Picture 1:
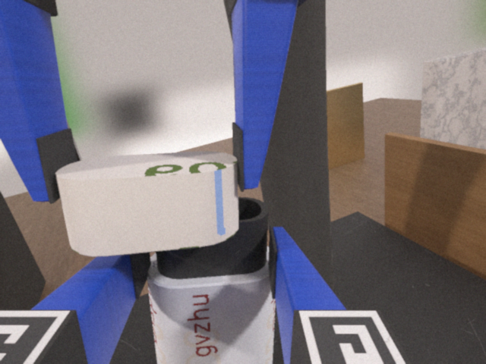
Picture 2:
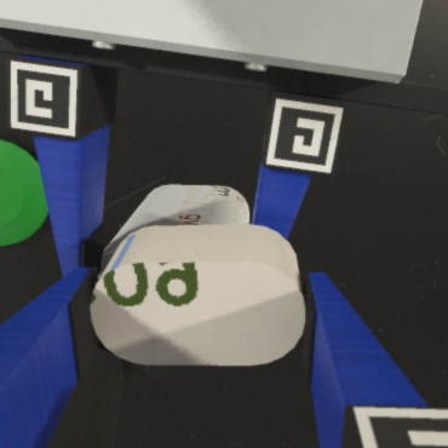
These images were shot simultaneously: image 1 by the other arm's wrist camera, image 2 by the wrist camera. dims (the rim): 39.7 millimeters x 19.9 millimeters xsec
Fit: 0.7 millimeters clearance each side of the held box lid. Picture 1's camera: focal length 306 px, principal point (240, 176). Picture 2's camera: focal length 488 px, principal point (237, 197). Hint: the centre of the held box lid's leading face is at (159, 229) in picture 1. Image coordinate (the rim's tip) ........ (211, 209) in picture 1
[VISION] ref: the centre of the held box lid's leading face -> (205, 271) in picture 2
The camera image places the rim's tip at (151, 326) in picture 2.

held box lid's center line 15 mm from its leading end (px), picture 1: (153, 178)
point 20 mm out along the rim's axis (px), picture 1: (209, 154)
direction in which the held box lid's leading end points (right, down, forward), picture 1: [0.02, 0.96, 0.29]
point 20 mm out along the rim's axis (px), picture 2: (131, 374)
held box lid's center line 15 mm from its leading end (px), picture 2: (199, 304)
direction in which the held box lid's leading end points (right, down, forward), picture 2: [0.03, -0.34, 0.94]
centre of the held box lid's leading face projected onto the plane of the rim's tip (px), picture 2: (207, 265)
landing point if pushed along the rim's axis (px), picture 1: (160, 240)

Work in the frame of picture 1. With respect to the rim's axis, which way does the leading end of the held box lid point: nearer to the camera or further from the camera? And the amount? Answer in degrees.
nearer, 3°

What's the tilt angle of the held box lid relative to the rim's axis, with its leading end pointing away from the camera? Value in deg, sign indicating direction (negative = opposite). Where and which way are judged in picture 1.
-3

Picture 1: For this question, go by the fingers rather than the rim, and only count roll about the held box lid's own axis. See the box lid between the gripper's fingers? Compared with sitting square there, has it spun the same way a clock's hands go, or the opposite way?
It has spun the opposite way to a clock's hands, by 2°.

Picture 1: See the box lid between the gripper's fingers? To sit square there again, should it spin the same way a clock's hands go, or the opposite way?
It should spin the same way as a clock's hands, by 2°.

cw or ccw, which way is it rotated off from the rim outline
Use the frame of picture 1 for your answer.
ccw

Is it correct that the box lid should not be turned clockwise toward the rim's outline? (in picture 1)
No

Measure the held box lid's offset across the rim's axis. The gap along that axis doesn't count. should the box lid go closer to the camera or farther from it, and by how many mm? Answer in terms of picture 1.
farther from the camera, 17.1 mm

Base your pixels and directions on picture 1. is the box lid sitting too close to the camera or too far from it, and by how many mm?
too close to the camera, 17.1 mm

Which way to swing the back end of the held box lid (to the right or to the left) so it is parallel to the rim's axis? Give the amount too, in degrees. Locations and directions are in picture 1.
right, 1°

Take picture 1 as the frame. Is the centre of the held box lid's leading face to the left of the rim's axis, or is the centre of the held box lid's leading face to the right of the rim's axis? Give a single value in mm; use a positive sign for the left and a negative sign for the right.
16.2

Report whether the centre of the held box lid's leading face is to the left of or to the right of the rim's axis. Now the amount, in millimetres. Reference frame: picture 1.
left, 16.2 mm

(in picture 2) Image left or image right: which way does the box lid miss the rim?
Image right

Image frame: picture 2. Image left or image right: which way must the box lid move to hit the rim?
Image left

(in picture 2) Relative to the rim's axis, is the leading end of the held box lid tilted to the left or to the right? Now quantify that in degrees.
left, 2°

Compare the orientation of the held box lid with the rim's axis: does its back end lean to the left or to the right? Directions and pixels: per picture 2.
right
